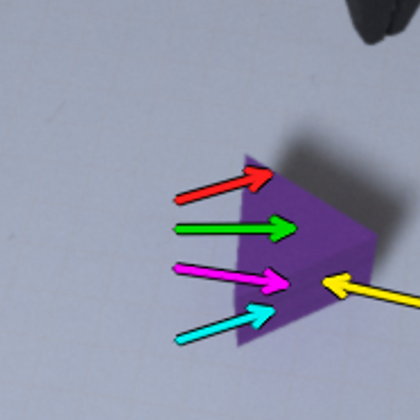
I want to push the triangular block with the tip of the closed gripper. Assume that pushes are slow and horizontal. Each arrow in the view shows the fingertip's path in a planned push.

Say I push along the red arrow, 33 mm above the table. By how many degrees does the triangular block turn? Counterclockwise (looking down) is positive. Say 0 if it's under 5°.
-31

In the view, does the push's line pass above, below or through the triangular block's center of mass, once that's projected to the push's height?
Above it

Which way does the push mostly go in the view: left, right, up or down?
right

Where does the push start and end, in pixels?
From (178, 200) to (267, 174)
